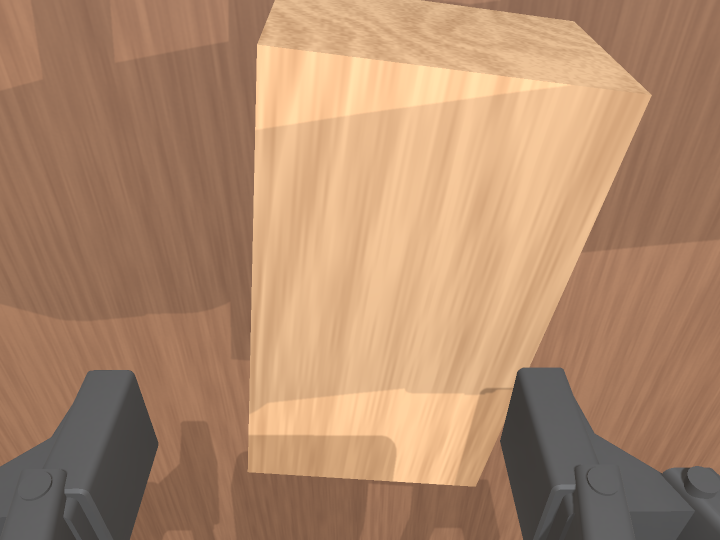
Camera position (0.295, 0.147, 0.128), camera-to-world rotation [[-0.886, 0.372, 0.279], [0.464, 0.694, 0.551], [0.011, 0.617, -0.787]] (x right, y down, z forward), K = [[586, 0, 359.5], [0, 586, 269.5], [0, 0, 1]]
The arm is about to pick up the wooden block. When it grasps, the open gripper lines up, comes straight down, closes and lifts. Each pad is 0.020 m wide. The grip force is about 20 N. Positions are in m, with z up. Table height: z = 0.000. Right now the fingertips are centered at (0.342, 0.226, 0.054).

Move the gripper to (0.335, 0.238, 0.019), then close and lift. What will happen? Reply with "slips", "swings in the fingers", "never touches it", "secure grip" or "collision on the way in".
secure grip

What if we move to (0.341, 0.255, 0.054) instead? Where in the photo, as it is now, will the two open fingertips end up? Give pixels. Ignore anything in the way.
(236, 480) and (552, 478)

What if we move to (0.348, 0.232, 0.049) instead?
(151, 414) and (485, 411)
